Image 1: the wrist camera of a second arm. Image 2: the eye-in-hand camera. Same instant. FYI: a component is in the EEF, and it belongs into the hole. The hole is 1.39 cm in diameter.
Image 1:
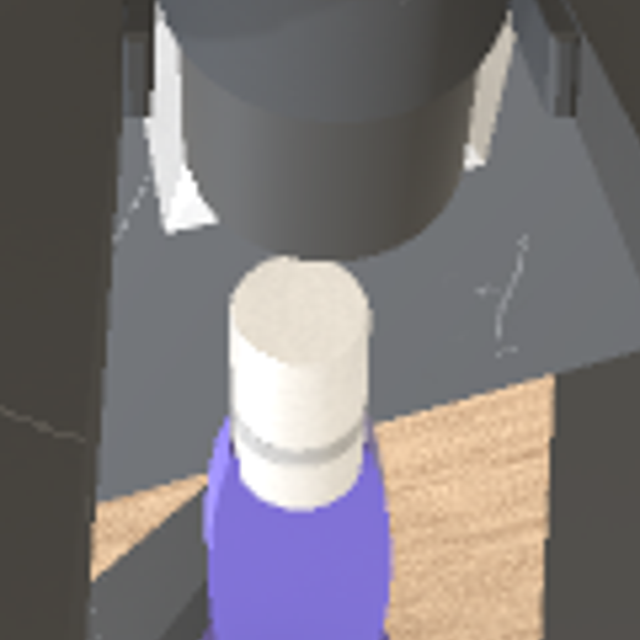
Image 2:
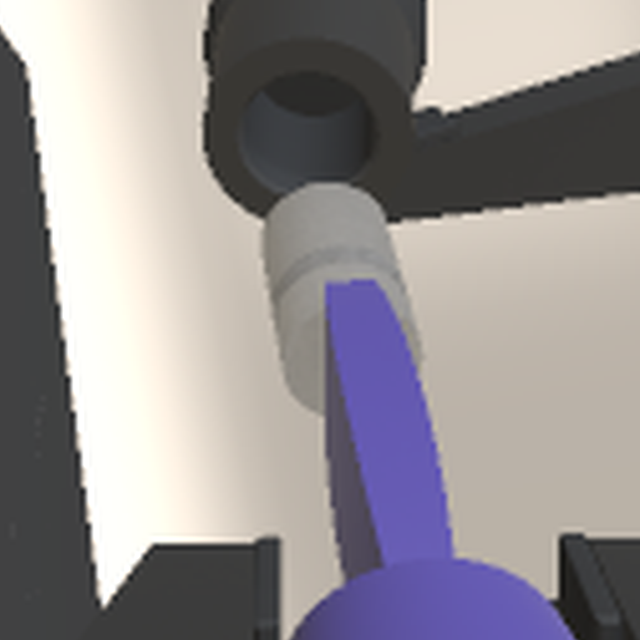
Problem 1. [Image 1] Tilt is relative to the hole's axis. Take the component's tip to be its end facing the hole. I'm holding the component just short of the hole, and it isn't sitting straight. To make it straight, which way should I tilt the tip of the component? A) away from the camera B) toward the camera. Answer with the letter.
B
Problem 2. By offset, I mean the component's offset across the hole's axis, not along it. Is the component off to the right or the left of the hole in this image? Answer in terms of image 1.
The left
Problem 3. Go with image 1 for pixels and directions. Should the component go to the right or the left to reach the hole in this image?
The right
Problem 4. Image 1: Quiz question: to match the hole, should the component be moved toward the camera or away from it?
Away from it
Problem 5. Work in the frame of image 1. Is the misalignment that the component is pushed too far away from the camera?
No
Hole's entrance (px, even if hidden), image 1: x=323, y=136
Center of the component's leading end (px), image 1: x=299, y=308
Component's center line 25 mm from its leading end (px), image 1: x=298, y=471
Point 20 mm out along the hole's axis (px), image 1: x=316, y=264
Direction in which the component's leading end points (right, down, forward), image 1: [-0.03, -0.77, -0.64]
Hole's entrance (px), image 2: x=308, y=136
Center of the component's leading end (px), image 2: x=324, y=236
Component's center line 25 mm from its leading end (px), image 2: x=358, y=385
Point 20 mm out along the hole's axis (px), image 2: x=301, y=232
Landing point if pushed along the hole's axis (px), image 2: x=330, y=123
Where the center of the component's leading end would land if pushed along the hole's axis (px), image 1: x=306, y=162
